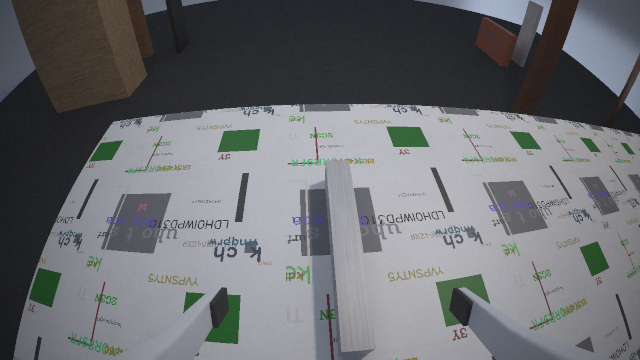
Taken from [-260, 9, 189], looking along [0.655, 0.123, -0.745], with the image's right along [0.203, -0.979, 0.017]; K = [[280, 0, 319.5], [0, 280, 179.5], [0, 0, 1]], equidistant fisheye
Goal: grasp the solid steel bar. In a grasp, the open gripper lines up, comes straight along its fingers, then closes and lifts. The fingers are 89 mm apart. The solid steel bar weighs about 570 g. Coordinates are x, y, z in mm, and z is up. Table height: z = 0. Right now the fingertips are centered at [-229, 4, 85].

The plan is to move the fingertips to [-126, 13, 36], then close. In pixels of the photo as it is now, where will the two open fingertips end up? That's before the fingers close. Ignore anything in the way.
[287, 182] and [406, 185]

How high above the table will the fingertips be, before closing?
36 mm

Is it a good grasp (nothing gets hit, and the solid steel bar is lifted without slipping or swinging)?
No.

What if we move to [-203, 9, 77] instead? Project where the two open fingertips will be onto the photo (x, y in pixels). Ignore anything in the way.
[243, 250] and [433, 252]

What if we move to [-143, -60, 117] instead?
[416, 120] and [550, 136]

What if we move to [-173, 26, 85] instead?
[231, 184] and [406, 189]

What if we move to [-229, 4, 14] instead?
[260, 333] and [404, 333]

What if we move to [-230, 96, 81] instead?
[87, 243] and [235, 265]

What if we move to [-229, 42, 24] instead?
[200, 311] and [346, 322]

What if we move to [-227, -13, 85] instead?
[272, 306] and [486, 296]

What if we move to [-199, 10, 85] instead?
[239, 233] and [437, 236]
